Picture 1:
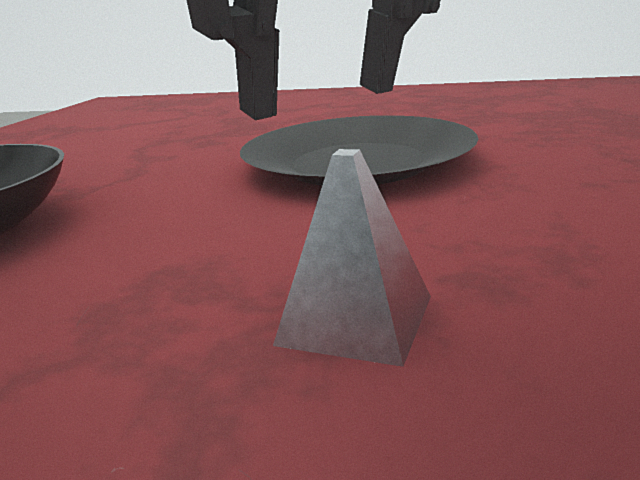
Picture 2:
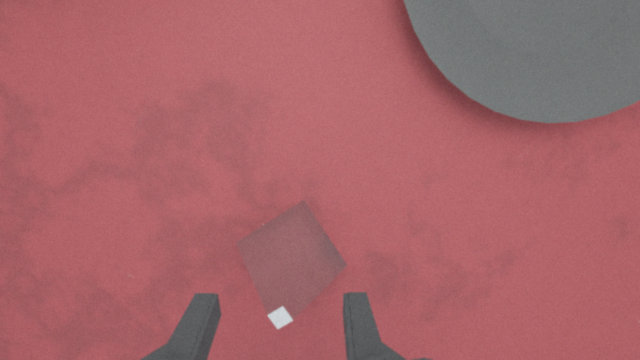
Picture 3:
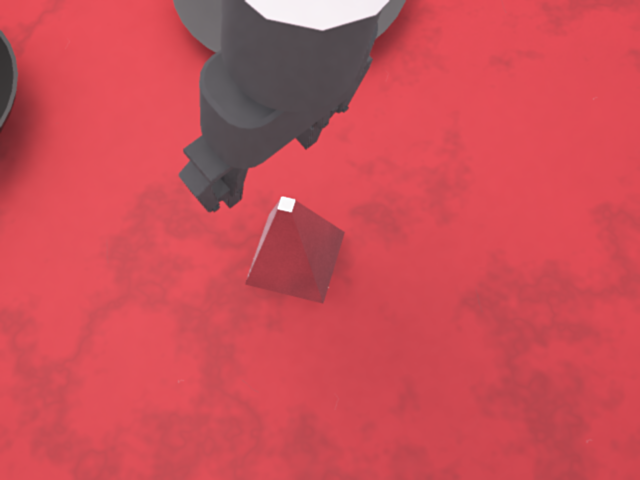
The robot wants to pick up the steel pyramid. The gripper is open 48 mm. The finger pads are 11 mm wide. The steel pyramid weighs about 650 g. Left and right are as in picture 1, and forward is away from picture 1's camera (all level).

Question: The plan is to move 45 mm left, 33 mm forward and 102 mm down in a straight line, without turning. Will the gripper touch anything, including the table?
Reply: Yes
